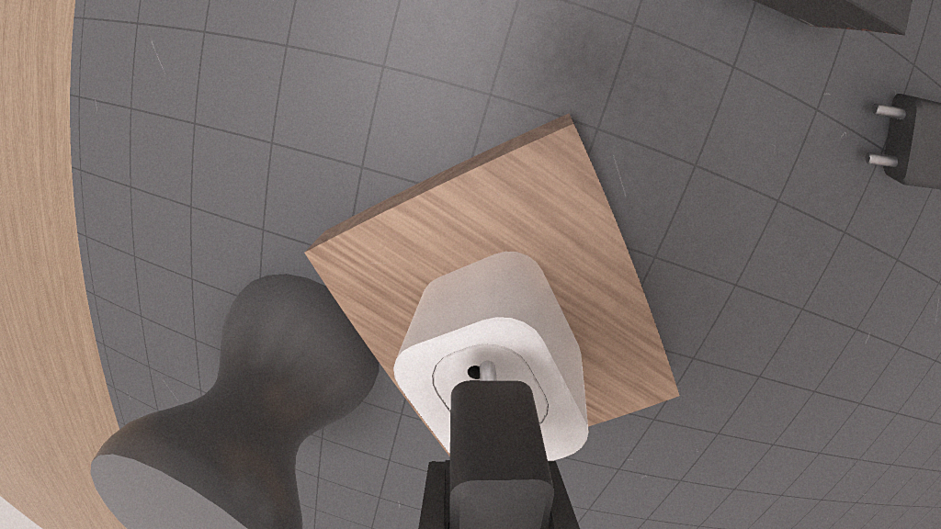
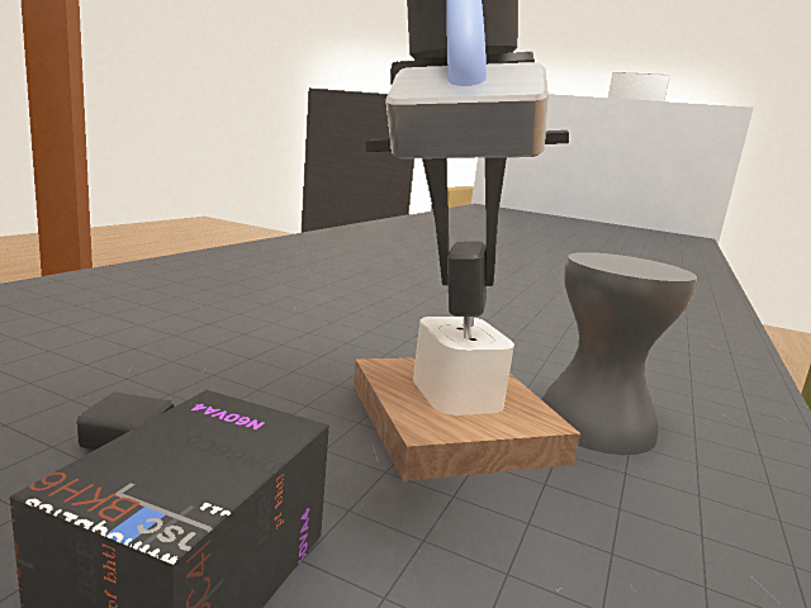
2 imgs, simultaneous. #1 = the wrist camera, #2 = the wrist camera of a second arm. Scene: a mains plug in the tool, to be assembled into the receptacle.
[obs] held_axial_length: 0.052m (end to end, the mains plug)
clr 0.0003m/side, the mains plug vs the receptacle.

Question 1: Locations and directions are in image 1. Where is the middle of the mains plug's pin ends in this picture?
(485, 393)

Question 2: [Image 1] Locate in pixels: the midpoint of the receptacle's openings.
(490, 395)

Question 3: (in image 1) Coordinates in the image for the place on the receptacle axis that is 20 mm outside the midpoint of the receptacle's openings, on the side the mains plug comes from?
(483, 445)

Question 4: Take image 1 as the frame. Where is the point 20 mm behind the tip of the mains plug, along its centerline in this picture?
(489, 440)

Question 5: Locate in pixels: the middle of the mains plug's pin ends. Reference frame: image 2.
(468, 331)

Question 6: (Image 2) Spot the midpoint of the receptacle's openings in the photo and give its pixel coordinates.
(466, 333)

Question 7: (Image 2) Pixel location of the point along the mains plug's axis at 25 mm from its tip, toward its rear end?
(468, 292)

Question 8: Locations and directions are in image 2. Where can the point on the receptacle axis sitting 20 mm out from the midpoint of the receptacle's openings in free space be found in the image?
(470, 302)

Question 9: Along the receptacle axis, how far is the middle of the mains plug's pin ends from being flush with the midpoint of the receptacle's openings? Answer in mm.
3 mm

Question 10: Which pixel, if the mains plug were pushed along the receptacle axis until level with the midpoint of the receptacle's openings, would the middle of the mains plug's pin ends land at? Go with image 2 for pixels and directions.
(468, 335)

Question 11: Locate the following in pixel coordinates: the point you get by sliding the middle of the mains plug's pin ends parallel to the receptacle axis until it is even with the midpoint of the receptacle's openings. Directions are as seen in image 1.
(486, 387)

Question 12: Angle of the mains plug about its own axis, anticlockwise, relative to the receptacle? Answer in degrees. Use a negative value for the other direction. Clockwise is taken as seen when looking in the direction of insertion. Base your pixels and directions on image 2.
-29.2

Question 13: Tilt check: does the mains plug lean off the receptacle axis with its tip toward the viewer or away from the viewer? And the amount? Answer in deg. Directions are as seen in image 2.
4.7° away

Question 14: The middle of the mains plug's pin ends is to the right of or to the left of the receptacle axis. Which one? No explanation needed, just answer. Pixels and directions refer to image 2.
right

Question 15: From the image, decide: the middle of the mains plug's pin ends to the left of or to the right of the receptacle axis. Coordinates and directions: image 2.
right

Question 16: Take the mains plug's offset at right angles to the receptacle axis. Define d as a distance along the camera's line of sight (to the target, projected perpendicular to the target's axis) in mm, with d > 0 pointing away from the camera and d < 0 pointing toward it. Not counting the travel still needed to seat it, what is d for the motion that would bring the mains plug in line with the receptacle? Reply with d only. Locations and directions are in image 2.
3

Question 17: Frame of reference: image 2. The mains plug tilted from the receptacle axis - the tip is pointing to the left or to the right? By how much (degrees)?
8.6° right

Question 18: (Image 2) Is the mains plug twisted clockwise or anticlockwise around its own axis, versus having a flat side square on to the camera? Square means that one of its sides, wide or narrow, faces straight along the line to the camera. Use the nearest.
clockwise

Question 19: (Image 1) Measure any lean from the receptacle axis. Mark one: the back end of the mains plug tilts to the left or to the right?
right

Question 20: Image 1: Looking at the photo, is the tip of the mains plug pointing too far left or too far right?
It's pointing too far left.
